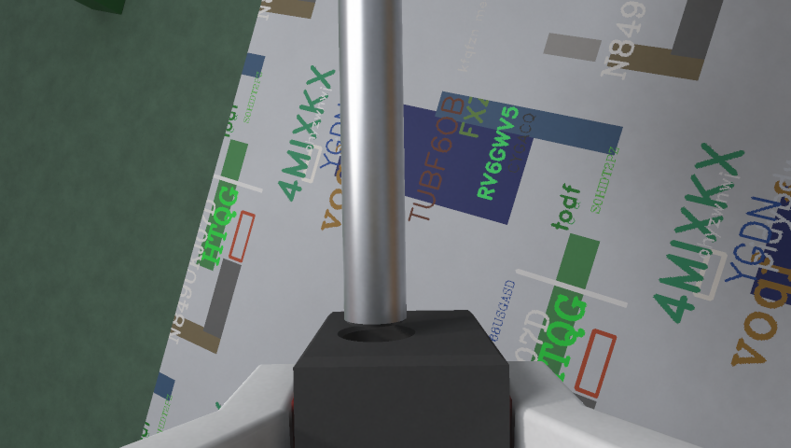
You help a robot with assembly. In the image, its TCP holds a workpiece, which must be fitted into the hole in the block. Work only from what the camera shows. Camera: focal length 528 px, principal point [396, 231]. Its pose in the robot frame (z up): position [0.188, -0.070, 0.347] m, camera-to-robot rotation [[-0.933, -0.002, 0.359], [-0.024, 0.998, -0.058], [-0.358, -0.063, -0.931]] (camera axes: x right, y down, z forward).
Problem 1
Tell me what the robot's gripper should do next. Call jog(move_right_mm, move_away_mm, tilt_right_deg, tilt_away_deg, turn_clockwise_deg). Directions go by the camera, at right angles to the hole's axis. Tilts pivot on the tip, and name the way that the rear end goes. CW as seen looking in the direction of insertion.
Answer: jog(0.1, 0.2, 0, 0, 0)
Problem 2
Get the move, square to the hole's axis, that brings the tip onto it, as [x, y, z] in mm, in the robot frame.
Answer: [0.0, 0.0, -0.2]
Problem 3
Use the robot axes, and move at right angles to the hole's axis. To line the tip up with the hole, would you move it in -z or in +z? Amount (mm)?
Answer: 0.2 mm -z
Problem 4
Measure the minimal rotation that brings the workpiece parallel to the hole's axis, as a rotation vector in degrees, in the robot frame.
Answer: [0, 0, 0]
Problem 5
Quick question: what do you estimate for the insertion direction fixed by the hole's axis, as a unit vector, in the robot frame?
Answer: [0.00, 0.99, -0.10]
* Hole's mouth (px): [376, 332]
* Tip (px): [375, 320]
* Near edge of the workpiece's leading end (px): [375, 327]
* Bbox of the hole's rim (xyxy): [342, 325, 410, 340]
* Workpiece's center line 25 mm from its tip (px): [373, 176]
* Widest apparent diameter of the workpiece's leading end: 55 px
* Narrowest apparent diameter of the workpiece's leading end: 11 px
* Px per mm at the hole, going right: 5.7
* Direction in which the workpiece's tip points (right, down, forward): [0.02, 1.00, 0.04]
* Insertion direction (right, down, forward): [0.01, 1.00, 0.04]
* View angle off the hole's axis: 77°
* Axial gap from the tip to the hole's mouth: 2.1 mm
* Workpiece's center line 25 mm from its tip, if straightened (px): [373, 176]
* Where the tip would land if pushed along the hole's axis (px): [375, 332]
